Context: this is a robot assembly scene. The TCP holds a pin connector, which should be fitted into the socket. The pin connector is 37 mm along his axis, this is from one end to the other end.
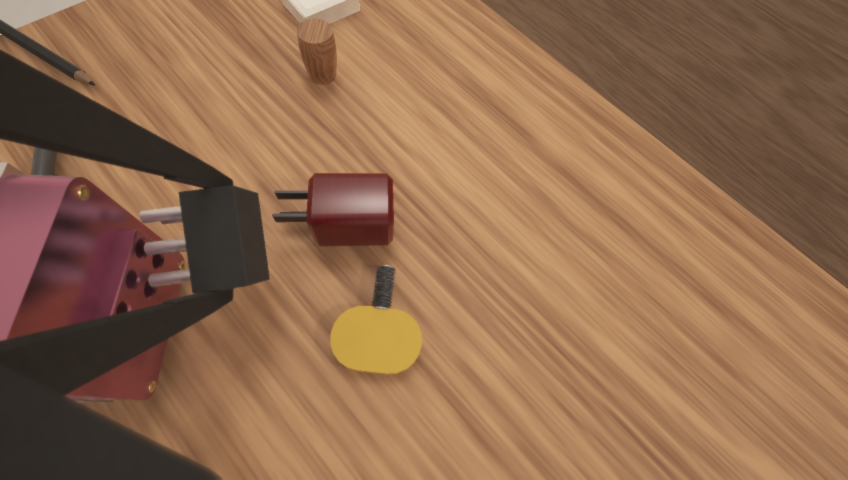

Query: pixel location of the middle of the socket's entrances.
(142, 284)
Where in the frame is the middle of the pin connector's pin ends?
(157, 248)
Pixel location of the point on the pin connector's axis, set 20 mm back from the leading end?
(209, 241)
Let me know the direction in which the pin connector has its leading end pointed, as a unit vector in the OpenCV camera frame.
[-0.99, 0.13, -0.04]
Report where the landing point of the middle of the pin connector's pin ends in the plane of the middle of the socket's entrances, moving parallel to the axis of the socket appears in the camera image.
(150, 248)
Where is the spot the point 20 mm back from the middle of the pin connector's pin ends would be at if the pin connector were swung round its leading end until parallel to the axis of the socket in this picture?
(211, 250)
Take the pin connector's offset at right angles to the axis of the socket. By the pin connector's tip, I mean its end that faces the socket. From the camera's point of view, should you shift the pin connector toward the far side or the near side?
The near side
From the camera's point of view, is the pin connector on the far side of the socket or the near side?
The far side
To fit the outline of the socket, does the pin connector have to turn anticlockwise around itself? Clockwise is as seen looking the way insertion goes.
No
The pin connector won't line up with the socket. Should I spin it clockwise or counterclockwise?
Spin it 23° clockwise.
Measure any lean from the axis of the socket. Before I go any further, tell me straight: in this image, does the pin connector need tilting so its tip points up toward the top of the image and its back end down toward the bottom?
Yes
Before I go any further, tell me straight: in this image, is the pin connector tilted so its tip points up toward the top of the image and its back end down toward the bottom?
No
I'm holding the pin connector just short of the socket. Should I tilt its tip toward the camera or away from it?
Toward the camera.
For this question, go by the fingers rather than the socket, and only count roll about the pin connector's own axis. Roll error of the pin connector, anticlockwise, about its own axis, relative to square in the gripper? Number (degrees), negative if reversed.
0
